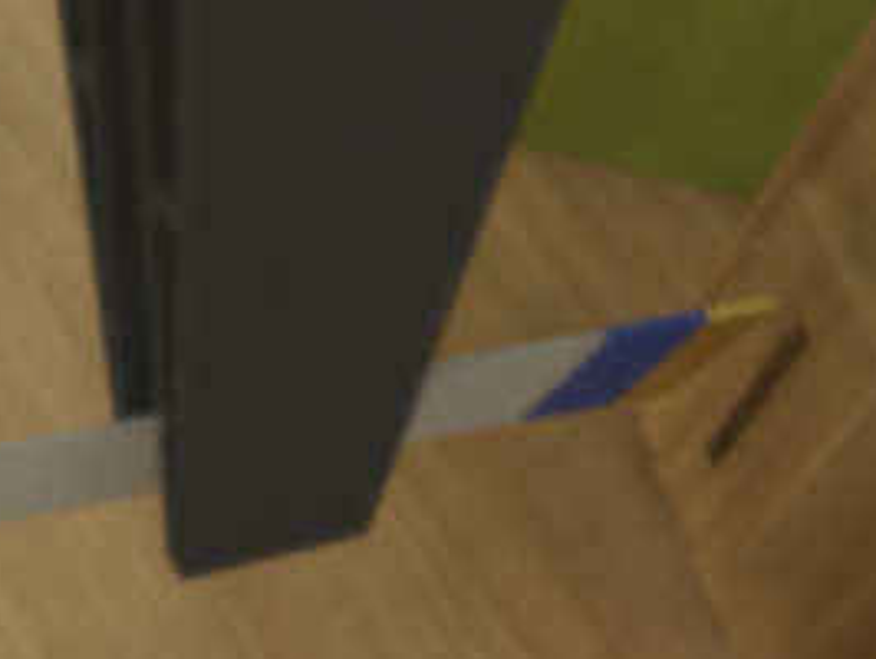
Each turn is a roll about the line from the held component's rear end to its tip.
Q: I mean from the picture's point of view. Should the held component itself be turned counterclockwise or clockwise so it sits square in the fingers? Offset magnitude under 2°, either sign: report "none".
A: counterclockwise
